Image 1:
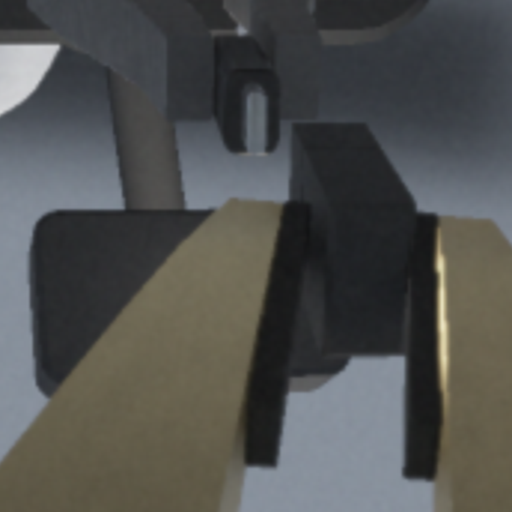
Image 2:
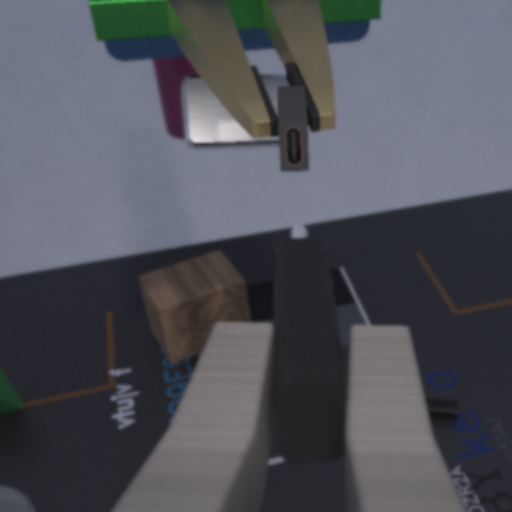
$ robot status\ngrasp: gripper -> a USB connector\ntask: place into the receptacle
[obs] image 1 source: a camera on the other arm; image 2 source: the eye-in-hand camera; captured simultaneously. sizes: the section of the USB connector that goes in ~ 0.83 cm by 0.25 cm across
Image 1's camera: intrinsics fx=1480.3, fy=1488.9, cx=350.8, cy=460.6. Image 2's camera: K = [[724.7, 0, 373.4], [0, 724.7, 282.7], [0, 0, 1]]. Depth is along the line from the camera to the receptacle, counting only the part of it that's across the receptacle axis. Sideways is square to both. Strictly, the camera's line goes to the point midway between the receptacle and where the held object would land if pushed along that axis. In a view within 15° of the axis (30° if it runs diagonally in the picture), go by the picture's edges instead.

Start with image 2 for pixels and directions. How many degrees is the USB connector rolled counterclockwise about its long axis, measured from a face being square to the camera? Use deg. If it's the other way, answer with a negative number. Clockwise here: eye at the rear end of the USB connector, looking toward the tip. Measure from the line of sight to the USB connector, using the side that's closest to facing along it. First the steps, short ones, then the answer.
Across its tip, its midline runs from (291, 248) to (307, 248)
Square to the camera, that would run from (291, 248) to (307, 247)
So it's rolled about 2° clockwise
Answer: -2
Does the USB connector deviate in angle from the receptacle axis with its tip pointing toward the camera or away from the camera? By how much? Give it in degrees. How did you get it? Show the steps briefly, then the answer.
If it were straight, the USB connector would be seen about 31° from end-on
It's seen about 28° from end-on
Its rear end leans 31 - 28 = 3° toward the camera, so its tip points away from the camera
Answer: 3° away
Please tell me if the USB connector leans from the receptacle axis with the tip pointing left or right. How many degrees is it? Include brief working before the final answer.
Tip at (299, 248)
30 mm back along its center line: (308, 366)
If it were straight, that would be at (306, 377)
The difference has a component of 2.6 px right
At about 8.41 px/mm, that's 2.6 / 8.41 = 0.3 mm
Its rear end leans asin(0.3 / 30) = 1° that way, so its tip points left
Answer: 1° left
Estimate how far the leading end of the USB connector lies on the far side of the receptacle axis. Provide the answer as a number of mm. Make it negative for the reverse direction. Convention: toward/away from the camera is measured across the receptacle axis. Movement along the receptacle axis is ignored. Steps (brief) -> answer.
Tip at (299, 248), receptacle at (293, 146)
Gap along the axis ≈ 60.6 mm
Pushed straight in, it lands at (292, 107)
Its miss has a component of 38.9 px toward the camera
Scale that way ≈ 4.19 px/mm
Offset = 38.9 / 4.19 = 9.3 mm
Answer: -9.3
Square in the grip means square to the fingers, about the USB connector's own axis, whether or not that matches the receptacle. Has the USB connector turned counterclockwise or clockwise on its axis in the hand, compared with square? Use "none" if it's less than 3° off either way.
none
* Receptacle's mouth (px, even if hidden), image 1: (325, 191)
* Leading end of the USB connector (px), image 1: (256, 123)
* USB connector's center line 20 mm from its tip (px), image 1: (244, 95)
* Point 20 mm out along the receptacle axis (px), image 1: (298, 133)
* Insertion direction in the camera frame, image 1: [0.15, 0.45, -0.88]
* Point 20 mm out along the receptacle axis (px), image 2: (295, 185)
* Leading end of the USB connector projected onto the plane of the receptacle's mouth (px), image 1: (320, 288)
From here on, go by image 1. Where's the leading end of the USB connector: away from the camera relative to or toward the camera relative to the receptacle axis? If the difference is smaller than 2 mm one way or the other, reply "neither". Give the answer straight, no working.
Away
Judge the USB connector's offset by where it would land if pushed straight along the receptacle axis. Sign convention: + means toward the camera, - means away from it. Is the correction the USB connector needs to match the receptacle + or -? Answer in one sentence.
The correction is +.
